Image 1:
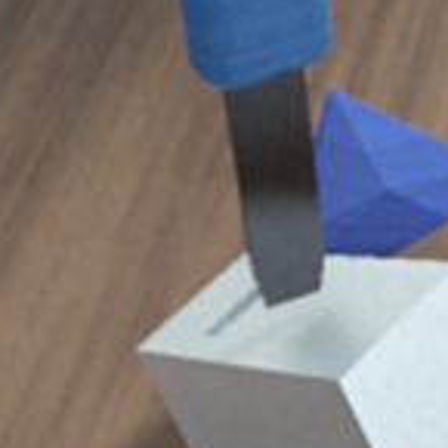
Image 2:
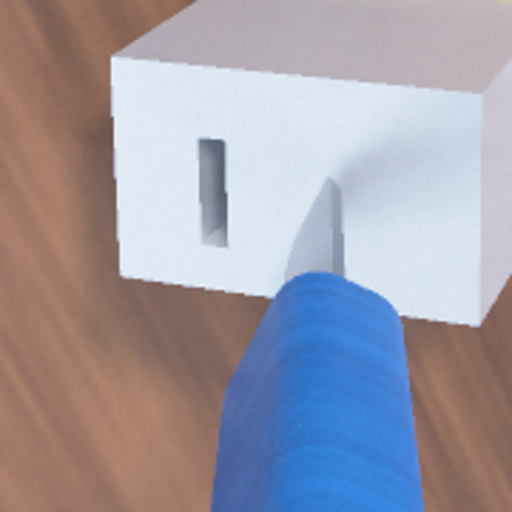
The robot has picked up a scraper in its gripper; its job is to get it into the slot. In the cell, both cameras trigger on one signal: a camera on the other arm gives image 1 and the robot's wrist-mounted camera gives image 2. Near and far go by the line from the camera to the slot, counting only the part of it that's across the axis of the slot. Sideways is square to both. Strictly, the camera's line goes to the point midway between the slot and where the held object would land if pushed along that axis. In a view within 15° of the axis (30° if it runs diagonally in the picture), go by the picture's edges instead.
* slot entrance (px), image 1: x=237, y=310
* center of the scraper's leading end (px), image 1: x=293, y=299
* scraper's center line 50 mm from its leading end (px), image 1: x=258, y=37
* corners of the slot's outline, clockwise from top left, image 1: x=201, y=334, x=257, y=285, x=272, y=286, x=216, y=336
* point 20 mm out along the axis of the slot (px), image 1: x=189, y=216
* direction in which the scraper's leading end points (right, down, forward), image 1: [0.22, 0.80, 0.55]
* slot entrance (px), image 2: x=213, y=193
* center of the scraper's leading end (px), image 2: x=313, y=209
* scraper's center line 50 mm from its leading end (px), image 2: x=312, y=379
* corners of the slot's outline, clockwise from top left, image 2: x=197, y=137, x=225, y=140, x=228, y=248, x=201, y=244
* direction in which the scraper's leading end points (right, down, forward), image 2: [-0.05, -0.21, 0.98]
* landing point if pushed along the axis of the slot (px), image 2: x=321, y=200
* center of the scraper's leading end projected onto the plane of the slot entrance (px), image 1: x=300, y=313

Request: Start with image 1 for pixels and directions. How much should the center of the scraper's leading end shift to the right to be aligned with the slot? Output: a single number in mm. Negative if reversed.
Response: -9.4

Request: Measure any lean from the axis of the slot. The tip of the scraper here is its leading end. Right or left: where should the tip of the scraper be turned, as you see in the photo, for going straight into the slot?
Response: right

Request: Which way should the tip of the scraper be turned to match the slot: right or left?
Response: Right

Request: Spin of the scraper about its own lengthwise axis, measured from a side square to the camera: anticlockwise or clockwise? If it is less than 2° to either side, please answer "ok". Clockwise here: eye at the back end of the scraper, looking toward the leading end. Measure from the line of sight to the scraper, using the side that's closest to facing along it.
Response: anticlockwise

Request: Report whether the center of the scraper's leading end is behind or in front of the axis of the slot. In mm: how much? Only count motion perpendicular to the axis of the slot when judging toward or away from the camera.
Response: in front, 11.9 mm

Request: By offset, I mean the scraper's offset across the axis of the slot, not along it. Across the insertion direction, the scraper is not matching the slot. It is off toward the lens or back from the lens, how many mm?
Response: Toward the lens, 11.9 mm.

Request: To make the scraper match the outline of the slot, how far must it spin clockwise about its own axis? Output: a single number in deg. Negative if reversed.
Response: -27

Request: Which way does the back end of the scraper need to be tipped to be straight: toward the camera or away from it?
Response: The back end needs to be tipped away from the camera.

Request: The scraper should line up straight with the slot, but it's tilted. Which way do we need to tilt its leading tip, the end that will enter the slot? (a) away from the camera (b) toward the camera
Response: b

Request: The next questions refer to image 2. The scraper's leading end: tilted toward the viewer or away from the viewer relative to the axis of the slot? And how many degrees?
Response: away, 16°

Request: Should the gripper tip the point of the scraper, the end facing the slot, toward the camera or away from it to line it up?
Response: Toward the camera

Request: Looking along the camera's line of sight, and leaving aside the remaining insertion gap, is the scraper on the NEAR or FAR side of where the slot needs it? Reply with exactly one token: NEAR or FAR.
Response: NEAR

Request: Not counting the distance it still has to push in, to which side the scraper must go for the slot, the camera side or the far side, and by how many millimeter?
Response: To the far side, 10.9 mm.
